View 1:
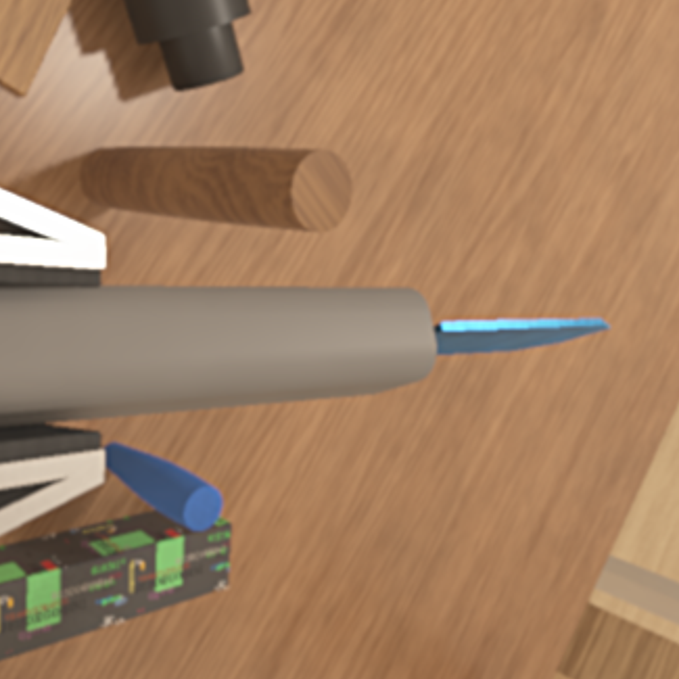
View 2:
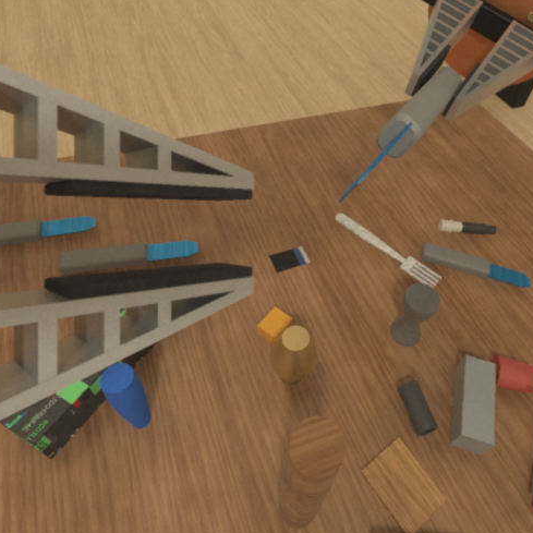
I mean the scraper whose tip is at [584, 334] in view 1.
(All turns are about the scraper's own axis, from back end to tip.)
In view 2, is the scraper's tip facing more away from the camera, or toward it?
toward
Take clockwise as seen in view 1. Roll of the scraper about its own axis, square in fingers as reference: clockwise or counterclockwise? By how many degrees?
14° counterclockwise
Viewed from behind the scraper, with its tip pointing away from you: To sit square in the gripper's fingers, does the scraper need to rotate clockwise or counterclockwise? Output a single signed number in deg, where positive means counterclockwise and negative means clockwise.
-14
